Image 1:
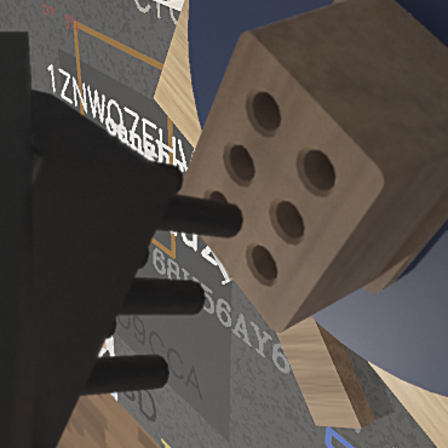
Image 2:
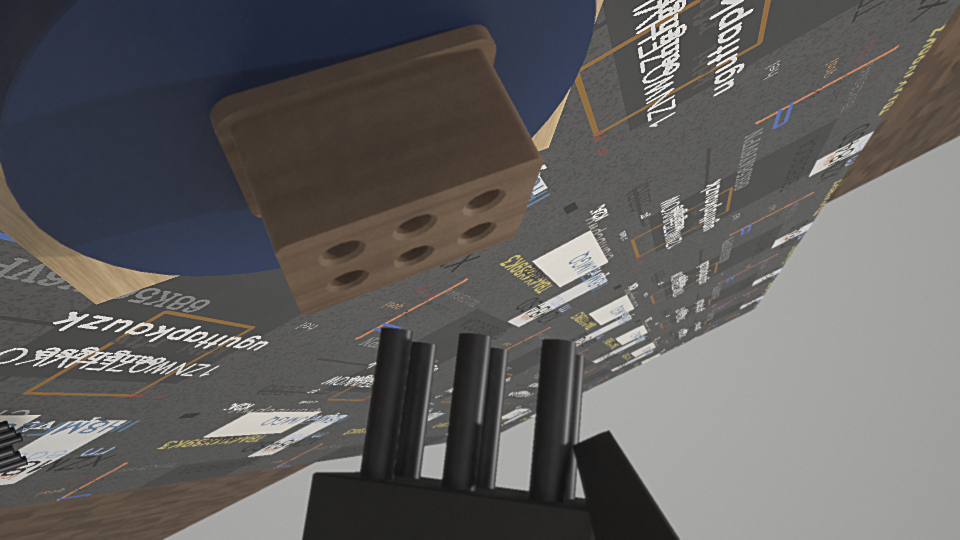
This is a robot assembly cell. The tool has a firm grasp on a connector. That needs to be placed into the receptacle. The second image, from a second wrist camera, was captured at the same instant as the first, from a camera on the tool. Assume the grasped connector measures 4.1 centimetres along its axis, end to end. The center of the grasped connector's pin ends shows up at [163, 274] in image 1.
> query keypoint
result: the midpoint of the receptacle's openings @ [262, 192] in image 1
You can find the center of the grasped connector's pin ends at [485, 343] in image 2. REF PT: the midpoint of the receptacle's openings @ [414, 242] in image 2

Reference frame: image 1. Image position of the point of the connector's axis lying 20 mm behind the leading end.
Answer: [58, 268]
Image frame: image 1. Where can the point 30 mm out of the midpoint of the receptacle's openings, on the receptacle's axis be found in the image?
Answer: [97, 265]
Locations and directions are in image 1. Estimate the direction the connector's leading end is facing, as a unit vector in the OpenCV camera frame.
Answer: [0.69, 0.14, 0.71]
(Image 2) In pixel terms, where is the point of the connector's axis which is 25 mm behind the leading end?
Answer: [466, 517]
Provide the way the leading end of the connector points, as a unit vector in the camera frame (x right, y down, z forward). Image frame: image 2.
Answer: [0.11, -0.96, 0.25]
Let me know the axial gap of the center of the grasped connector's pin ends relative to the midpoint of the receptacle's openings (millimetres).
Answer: 20.9 mm
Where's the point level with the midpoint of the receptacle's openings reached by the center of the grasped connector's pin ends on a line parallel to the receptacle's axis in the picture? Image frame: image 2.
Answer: [431, 226]
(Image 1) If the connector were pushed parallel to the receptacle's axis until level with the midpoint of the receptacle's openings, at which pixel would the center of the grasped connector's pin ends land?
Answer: [273, 223]
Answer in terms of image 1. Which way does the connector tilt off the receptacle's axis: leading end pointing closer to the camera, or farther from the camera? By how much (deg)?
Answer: farther, 25°
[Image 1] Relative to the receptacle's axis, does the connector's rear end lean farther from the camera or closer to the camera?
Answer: closer
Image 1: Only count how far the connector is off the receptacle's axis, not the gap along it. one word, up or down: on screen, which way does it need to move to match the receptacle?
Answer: up
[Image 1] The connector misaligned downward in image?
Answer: Yes
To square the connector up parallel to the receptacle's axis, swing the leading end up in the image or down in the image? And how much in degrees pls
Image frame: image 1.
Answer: up, 18°
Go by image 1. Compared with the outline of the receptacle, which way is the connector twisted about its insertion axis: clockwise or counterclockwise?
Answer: It's twisted counterclockwise.
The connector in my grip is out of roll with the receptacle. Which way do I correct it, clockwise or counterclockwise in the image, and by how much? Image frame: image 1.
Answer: Clockwise, by 21°.
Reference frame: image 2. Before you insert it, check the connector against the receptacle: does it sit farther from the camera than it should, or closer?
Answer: Closer
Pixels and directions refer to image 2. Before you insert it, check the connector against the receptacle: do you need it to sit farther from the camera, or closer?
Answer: Farther
